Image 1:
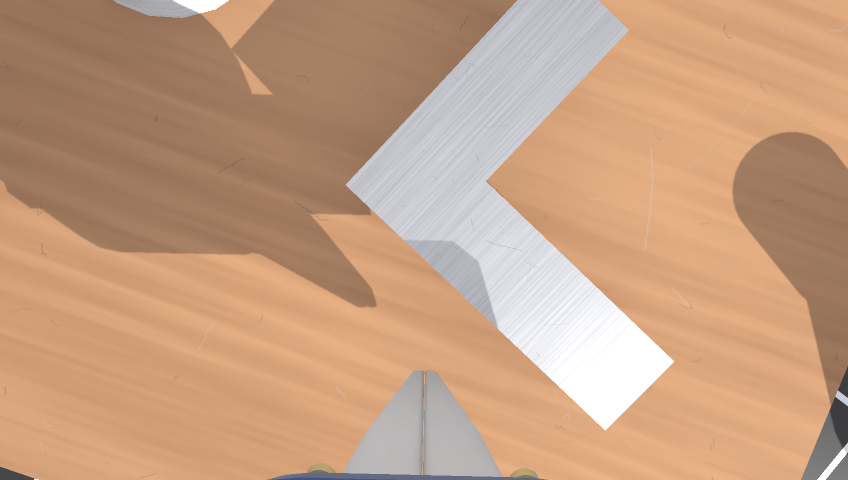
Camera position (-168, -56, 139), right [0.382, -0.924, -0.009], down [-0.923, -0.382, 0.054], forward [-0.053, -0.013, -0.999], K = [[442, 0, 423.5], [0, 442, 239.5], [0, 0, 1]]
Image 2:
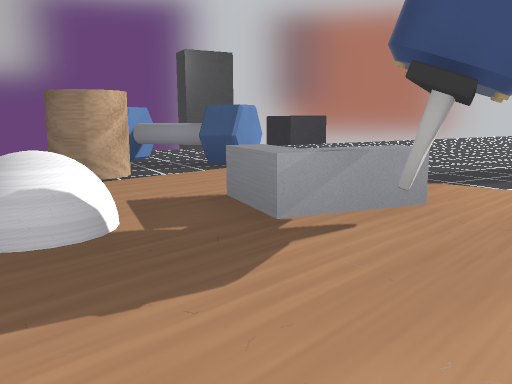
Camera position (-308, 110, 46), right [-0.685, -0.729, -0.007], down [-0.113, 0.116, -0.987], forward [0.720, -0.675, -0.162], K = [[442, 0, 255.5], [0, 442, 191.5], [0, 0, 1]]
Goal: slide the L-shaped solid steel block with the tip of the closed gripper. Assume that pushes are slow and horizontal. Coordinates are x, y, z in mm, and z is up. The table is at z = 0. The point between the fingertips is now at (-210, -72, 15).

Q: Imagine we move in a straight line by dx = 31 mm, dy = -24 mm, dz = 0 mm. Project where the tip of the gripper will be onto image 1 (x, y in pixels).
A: (546, 308)

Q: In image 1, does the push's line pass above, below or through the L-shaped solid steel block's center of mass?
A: Below it

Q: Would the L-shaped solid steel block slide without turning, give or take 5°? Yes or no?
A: No
